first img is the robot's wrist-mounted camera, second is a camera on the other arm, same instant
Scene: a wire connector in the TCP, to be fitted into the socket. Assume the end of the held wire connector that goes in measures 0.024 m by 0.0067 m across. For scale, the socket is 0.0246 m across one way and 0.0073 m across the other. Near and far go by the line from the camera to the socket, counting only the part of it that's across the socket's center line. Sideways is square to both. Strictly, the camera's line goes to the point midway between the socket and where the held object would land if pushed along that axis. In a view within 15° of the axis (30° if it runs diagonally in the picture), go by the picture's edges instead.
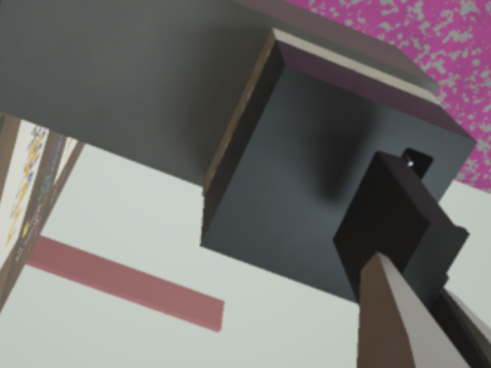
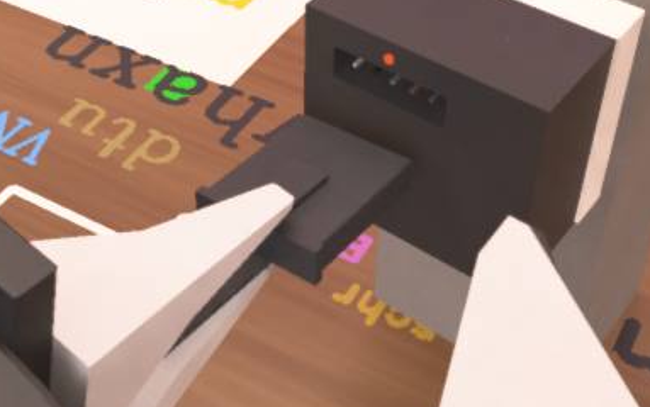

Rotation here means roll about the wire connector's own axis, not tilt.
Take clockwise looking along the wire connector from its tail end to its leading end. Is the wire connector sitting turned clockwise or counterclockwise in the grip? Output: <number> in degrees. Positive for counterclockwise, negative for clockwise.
14
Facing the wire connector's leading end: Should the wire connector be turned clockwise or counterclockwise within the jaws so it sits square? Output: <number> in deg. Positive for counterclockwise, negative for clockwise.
14
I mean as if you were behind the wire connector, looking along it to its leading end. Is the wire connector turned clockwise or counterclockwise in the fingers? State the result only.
Counterclockwise
